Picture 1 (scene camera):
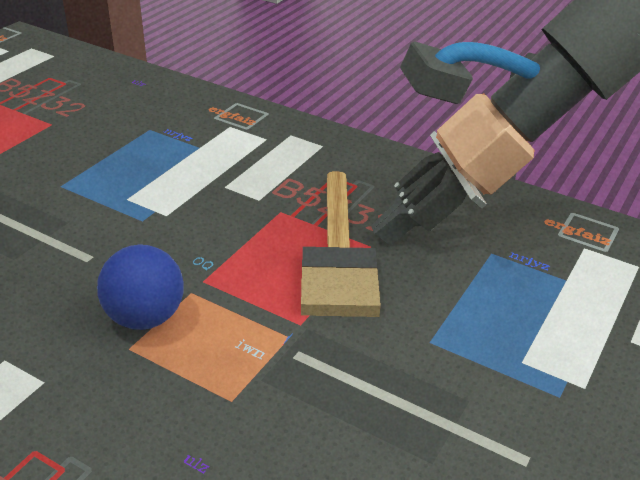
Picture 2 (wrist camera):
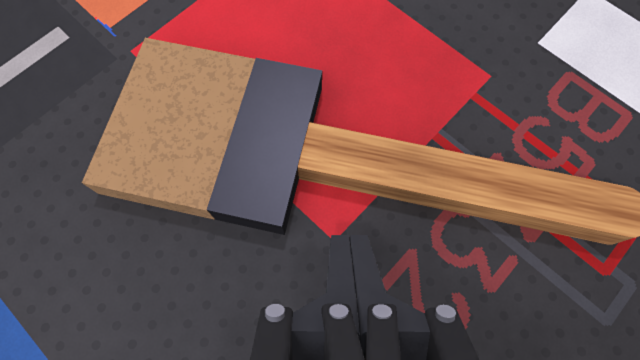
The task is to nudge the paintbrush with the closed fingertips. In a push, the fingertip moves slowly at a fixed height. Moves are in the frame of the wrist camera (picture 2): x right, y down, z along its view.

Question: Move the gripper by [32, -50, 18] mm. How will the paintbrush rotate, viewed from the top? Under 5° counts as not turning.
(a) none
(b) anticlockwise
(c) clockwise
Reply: b
